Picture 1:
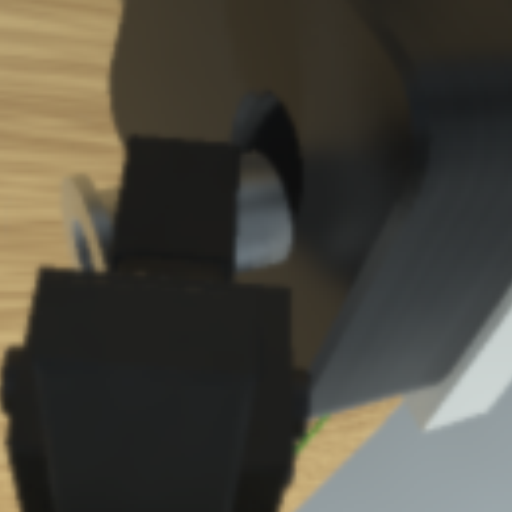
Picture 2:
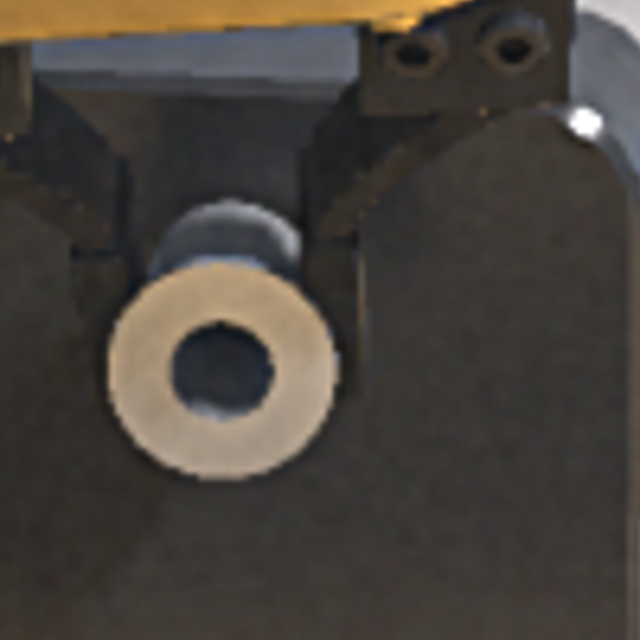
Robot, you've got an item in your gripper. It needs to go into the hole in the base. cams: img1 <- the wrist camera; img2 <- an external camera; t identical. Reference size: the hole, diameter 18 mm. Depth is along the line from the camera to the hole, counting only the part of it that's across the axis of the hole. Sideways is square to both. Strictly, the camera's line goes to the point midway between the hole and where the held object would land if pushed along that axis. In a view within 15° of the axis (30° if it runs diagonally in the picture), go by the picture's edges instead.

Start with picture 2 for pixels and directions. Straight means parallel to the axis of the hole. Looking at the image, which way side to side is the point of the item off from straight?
Left
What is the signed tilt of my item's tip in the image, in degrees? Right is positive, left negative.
-7°
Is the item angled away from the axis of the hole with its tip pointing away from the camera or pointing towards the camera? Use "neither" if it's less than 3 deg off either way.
away
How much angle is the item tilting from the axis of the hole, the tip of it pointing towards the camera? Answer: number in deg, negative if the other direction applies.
-4
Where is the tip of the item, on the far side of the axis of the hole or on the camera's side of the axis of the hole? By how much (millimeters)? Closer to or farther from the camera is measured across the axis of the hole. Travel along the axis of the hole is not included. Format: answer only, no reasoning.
camera's side, 7 mm
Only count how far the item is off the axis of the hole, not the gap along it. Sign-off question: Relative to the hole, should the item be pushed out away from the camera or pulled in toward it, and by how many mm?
Out away from the camera, 7 mm
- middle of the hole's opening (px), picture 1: (264, 162)
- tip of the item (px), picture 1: (265, 207)
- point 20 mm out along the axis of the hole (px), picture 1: (125, 180)
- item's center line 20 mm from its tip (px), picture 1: (116, 246)
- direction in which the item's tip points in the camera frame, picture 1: [0.89, -0.24, 0.38]
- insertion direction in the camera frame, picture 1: [0.87, -0.14, 0.48]
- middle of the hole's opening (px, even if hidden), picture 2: (240, 346)
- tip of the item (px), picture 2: (230, 278)
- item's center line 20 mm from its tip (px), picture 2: (223, 354)
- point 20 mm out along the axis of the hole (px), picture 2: (199, 425)
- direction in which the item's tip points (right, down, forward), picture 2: [0.01, -0.28, 0.96]
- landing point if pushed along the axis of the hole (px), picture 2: (237, 265)
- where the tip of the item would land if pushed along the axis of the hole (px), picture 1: (289, 203)
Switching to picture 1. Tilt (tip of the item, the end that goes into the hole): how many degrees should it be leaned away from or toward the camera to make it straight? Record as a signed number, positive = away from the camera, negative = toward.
6°
